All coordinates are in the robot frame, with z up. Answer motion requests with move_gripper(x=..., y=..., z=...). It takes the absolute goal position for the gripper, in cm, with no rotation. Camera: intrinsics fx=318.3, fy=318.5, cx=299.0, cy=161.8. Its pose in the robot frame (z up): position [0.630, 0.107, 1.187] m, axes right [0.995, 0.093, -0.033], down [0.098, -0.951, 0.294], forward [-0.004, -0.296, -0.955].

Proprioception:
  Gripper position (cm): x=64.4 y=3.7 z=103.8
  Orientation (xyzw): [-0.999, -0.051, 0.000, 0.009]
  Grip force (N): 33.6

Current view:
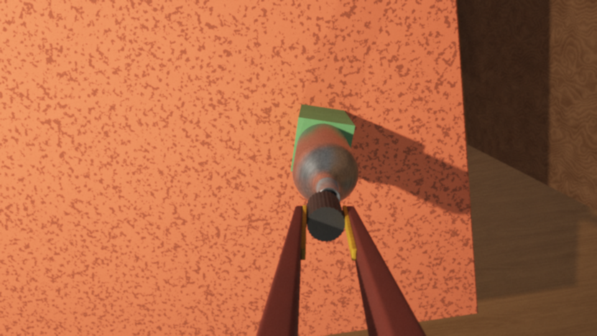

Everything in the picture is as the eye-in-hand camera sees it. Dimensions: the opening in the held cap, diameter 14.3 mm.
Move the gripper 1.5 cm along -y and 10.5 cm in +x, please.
move_gripper(x=74.9, y=2.2, z=103.8)
